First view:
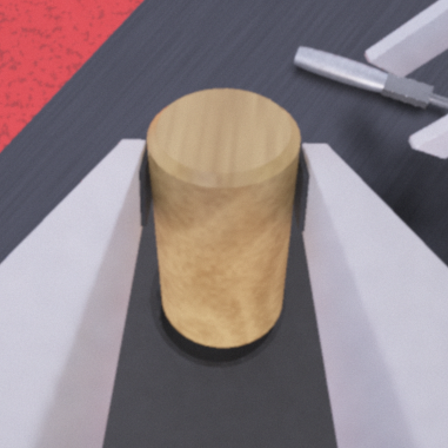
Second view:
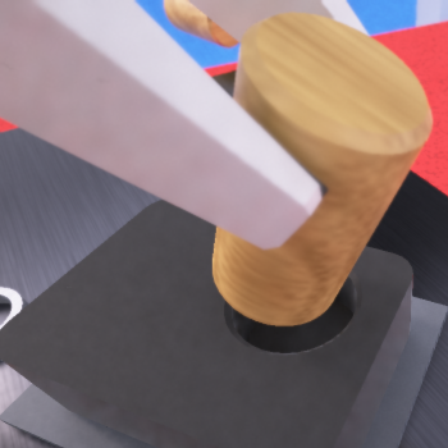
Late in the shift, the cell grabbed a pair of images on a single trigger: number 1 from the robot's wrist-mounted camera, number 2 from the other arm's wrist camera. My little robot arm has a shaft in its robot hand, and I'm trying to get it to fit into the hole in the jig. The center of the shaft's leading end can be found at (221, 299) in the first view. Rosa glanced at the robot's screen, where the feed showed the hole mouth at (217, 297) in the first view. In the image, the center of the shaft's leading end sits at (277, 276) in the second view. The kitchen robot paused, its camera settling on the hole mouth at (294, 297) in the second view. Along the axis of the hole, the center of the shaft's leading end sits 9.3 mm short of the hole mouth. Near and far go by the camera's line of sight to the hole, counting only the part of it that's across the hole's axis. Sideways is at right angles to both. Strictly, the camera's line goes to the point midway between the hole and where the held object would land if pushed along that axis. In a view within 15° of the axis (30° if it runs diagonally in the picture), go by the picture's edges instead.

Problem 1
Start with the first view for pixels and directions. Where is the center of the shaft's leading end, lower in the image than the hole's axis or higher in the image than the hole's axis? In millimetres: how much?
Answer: 3 mm lower
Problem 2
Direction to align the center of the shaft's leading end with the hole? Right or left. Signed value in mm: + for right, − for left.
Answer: -1
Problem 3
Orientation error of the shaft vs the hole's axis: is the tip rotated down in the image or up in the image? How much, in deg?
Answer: 25° down
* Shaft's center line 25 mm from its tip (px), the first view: (222, 236)
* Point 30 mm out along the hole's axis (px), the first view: (217, 270)
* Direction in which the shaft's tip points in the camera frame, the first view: [0.05, 0.74, 0.67]
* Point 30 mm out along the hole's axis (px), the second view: (270, 211)
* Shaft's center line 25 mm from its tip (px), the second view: (299, 212)
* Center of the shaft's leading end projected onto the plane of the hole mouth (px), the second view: (284, 299)
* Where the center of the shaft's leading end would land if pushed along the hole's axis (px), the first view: (221, 306)
